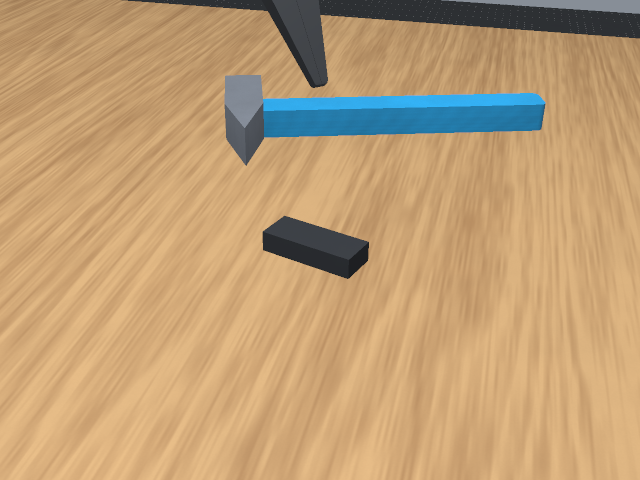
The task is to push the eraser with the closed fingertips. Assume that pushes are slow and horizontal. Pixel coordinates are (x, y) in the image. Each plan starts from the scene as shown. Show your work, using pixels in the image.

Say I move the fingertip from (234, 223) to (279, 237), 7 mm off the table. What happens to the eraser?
Center of mass: (315, 246)
Looking along the push, its line passes 4 mm right of the center of mass.
That leaves almost no lever to turn it.
Answer: It slides along with almost no turn.

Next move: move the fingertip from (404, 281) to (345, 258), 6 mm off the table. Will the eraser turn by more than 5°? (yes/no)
Center of mass: (315, 246)
The line of the push goes through the center of mass.
That leaves almost no lever to turn it.
Answer: no

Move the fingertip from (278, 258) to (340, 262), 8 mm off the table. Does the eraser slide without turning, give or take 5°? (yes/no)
Center of mass: (315, 246)
Looking along the push, its line passes 19 mm right of the center of mass.
Pushing on the right turns it counterclockwise.
Answer: no

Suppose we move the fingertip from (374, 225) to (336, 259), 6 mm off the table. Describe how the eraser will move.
Center of mass: (315, 246)
Looking along the push, its line passes 17 mm left of the center of mass.
Pushing on the left turns it clockwise.
Answer: It slides, and turns clockwise by about 35° (seen from above).

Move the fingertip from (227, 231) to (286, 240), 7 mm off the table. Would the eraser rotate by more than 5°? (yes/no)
Center of mass: (315, 246)
The line of the push goes through the center of mass.
That leaves almost no lever to turn it.
Answer: no
